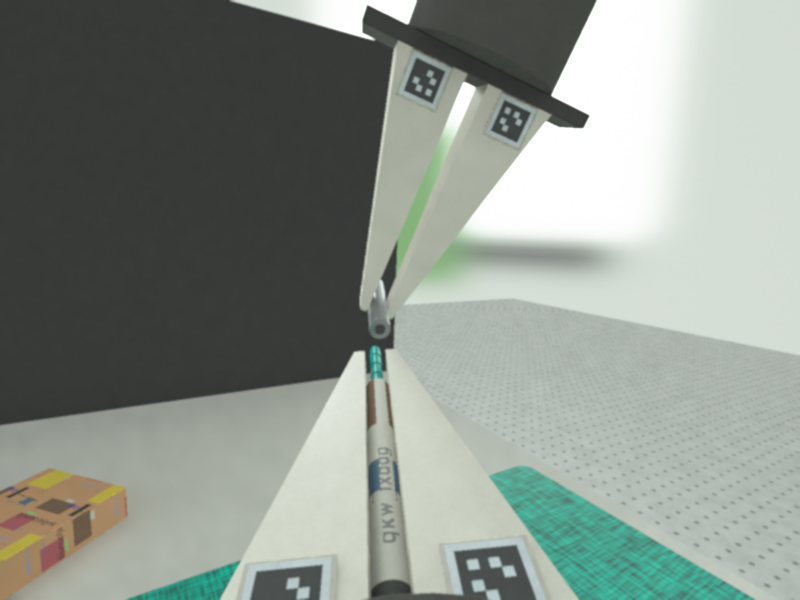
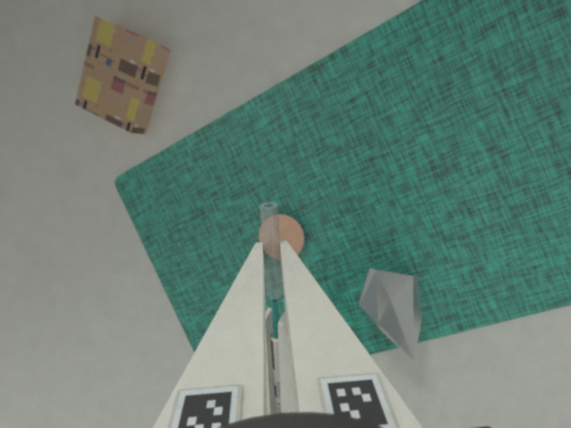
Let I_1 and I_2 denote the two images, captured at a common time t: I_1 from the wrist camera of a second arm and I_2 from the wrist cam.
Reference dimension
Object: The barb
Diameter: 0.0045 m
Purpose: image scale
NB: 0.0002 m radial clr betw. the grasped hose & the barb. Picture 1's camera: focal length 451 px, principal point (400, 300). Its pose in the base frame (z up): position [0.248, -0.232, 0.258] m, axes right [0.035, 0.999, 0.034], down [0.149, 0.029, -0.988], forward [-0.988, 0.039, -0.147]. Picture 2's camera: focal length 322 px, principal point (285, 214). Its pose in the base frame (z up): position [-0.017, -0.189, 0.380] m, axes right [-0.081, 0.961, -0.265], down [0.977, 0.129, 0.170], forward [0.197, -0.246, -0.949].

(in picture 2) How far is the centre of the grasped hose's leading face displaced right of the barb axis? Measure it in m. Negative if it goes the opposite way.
0.0003
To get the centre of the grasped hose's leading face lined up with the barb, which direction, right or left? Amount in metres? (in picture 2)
Left, 0.0003 m
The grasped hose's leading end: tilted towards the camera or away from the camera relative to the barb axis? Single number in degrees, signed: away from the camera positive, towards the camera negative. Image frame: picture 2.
-1
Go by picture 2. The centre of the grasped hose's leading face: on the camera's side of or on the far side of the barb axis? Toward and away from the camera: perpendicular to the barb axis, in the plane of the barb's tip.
Camera's side
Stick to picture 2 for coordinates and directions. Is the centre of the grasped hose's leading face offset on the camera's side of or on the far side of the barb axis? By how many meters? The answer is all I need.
Camera's side, 0.0057 m
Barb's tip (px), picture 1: (375, 349)
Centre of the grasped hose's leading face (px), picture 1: (380, 329)
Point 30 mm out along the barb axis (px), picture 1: (372, 319)
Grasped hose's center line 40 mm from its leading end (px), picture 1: (376, 295)
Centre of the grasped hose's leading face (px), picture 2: (274, 294)
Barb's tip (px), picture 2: (274, 300)
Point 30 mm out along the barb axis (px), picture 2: (271, 256)
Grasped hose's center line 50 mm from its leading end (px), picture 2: (269, 212)
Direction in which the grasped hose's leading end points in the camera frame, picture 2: [0.04, 0.92, 0.39]
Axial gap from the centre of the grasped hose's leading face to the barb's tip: 0.0082 m
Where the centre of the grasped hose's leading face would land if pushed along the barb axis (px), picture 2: (275, 306)
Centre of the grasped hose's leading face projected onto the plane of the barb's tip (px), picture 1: (380, 338)
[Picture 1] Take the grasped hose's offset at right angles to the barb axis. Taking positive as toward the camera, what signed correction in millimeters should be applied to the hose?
-5.0 mm
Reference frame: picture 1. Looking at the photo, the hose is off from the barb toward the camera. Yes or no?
Yes
